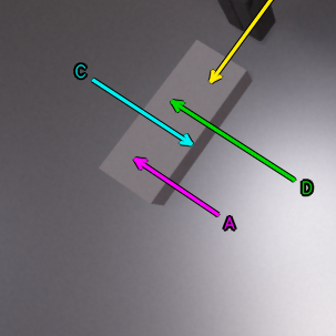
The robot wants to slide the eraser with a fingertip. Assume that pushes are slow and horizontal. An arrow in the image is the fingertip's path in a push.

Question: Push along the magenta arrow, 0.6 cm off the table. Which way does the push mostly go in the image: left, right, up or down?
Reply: left

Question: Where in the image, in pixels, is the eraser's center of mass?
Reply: (180, 121)

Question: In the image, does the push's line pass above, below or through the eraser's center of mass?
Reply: Below it

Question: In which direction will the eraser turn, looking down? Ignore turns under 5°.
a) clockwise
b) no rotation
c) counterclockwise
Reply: a
